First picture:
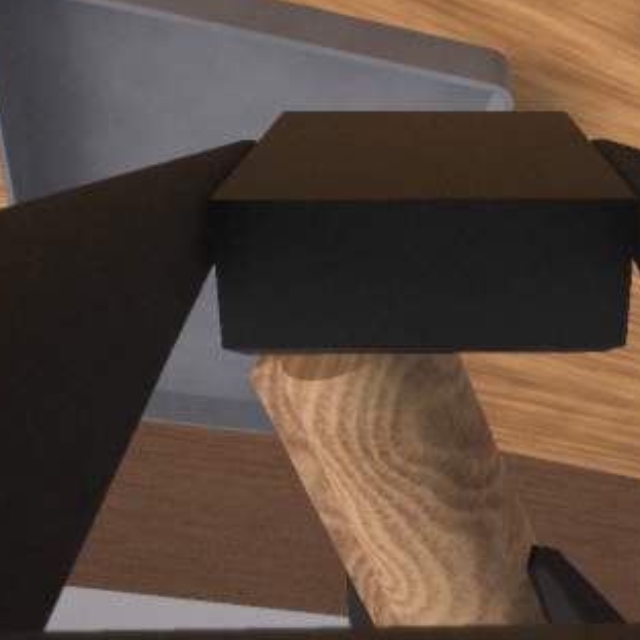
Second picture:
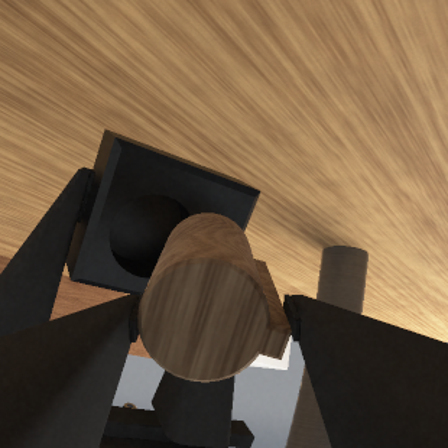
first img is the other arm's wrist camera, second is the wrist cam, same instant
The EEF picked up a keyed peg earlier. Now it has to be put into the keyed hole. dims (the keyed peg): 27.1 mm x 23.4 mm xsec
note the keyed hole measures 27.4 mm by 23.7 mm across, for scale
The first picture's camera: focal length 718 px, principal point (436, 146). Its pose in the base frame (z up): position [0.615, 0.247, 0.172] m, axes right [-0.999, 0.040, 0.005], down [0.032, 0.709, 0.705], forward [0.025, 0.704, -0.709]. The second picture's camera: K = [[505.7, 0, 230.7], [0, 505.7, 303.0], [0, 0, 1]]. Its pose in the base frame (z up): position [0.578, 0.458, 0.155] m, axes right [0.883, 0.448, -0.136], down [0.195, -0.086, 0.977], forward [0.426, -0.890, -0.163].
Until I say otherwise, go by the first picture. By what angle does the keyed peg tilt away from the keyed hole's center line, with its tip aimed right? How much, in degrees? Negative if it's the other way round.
-21

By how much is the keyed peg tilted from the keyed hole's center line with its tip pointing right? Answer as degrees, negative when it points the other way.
-21

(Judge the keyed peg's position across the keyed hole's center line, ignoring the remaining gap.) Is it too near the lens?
No

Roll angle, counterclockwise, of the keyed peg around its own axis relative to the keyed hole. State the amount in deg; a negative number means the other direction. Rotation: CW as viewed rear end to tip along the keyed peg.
4

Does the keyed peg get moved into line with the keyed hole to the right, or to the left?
right

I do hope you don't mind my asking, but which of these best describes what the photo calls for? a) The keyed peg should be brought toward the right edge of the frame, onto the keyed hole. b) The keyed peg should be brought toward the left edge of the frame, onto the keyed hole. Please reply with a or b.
a

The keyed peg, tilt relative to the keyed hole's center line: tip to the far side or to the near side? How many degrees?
1 deg to the far side
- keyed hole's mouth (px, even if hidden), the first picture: (459, 286)
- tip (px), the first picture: (355, 328)
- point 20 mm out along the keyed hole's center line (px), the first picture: (457, 416)
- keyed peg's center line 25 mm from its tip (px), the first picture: (421, 473)
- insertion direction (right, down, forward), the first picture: [0.00, -0.96, -0.27]
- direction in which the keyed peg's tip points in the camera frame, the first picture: [-0.35, -0.90, -0.25]
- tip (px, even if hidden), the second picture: (208, 255)
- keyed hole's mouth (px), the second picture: (153, 237)
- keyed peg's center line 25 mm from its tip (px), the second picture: (206, 280)
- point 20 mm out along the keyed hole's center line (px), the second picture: (172, 262)
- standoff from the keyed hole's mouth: 7 mm
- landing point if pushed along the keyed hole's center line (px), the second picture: (200, 247)
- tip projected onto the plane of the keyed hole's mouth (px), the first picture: (354, 283)

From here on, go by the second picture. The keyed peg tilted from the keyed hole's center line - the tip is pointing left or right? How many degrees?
19 deg right
